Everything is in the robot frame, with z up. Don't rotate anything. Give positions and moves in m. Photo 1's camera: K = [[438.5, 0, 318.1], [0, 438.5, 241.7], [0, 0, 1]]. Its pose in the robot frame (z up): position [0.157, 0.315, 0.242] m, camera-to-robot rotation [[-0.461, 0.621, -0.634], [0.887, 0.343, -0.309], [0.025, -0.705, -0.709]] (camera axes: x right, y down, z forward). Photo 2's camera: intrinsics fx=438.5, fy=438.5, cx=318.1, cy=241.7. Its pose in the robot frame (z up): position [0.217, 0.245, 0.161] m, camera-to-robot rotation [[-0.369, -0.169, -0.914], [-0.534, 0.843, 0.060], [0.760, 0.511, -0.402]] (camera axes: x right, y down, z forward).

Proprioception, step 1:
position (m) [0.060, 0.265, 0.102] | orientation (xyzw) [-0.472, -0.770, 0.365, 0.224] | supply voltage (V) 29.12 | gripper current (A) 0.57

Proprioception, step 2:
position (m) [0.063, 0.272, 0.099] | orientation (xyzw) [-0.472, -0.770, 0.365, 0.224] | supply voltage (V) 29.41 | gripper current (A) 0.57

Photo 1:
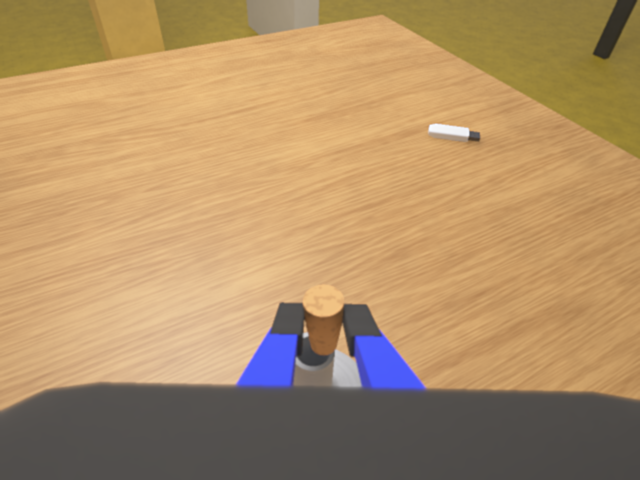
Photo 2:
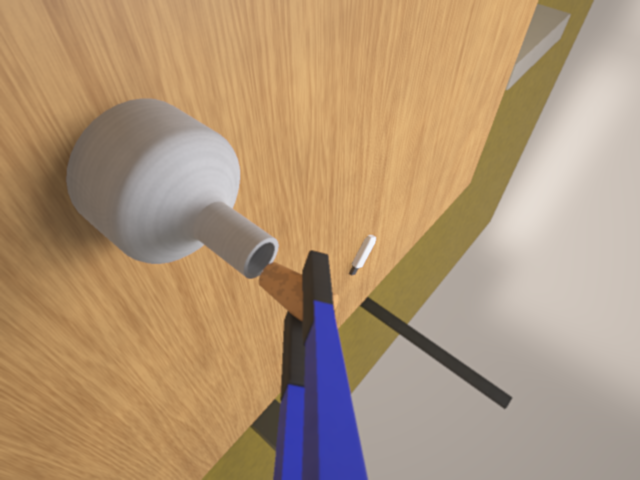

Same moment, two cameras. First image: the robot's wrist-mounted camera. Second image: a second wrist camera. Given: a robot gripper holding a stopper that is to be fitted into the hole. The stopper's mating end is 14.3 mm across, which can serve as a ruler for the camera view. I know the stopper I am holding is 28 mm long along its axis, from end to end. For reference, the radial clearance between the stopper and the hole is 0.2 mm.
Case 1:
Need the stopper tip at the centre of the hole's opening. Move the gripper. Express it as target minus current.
[0.002, -0.004, -0.005]
